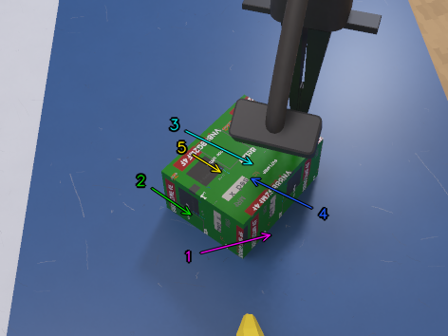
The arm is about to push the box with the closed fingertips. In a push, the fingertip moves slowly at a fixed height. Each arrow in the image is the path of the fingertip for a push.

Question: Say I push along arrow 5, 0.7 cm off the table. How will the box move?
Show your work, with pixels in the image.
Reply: The push goes from (192, 154) to (220, 171).
In the image, it goes mostly right.
The center of mass is at (243, 173). Projected to the push's height, it's at (243, 187).
The push's line passes through the center of mass.
Pushing right, through the center of mass, slides it with almost no turn.
Answer: It slides along with almost no turn.
